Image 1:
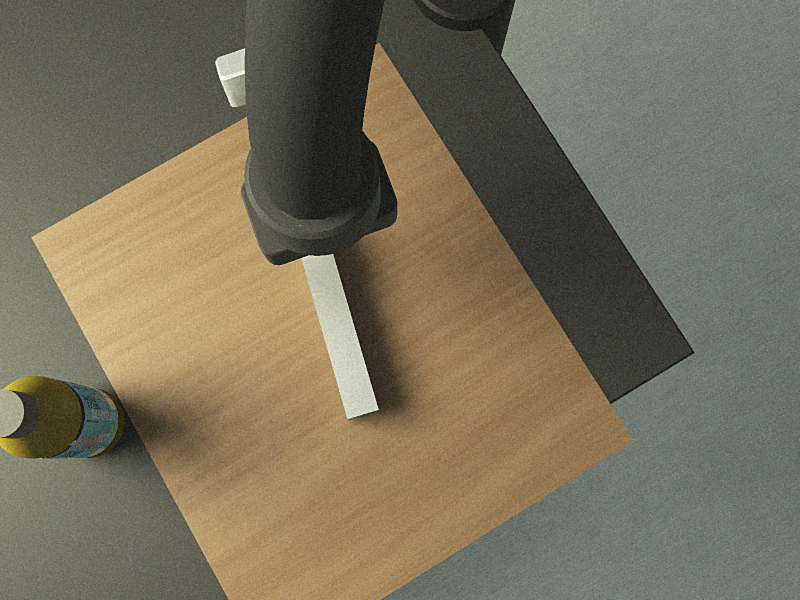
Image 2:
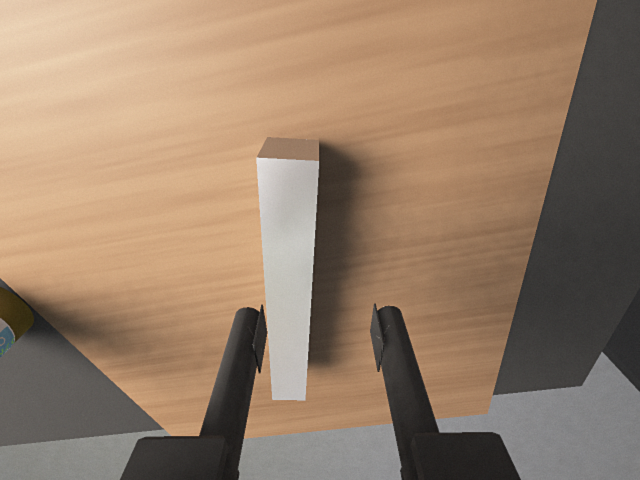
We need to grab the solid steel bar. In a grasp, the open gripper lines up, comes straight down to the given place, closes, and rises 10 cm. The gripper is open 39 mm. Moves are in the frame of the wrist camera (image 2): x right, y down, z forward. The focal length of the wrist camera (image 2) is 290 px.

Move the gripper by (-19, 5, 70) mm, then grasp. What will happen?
It's held firmly, and lifts cleanly.

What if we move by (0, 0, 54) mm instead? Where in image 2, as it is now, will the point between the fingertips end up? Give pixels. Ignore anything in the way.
(319, 291)

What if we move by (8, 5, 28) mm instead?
(336, 312)
